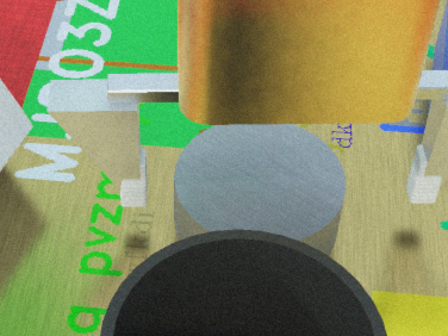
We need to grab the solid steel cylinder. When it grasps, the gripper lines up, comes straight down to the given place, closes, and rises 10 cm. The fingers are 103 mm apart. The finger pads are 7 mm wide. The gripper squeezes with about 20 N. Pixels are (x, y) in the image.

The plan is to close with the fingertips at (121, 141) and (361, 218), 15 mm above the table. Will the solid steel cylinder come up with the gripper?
Yes.
